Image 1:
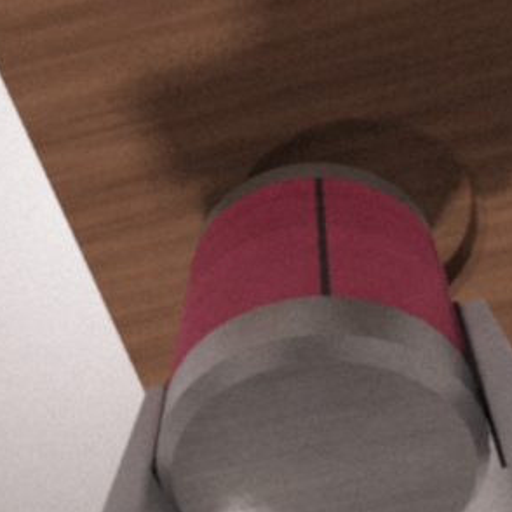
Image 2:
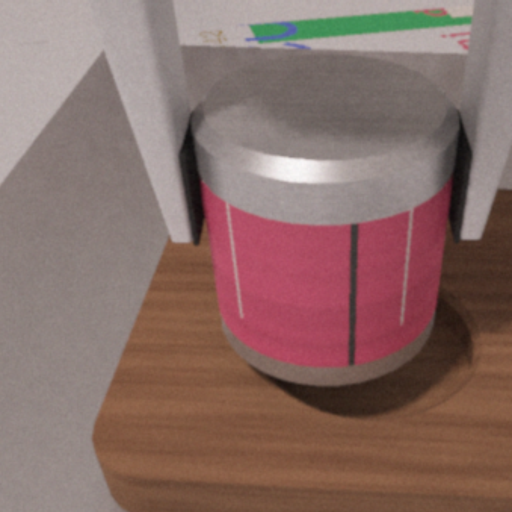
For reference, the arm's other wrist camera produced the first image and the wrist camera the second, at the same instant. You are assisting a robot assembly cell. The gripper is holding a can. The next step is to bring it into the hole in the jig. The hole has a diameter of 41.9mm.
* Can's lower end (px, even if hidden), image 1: [314, 262]
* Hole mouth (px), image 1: [358, 235]
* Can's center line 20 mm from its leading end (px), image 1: [318, 346]
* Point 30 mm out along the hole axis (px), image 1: [377, 359]
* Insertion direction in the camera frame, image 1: [-0.03, -0.42, 0.91]
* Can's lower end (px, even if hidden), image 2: [327, 316]
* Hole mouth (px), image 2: [367, 334]
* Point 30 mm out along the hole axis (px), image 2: [375, 200]
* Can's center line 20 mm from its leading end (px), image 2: [326, 228]
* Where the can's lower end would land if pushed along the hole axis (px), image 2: [327, 333]
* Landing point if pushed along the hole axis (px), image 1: [313, 247]
